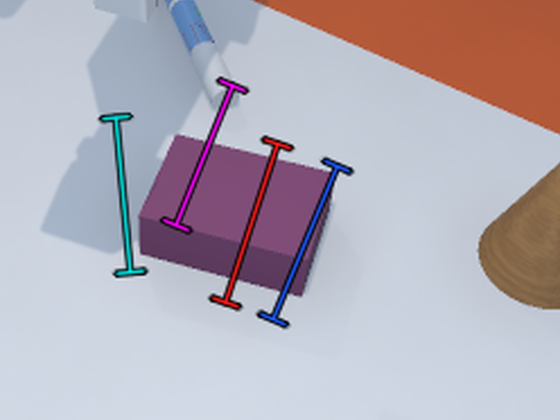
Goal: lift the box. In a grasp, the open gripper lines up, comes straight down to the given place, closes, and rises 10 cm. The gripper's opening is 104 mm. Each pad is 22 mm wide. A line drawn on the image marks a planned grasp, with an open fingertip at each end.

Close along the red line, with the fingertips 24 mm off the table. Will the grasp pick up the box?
Yes.
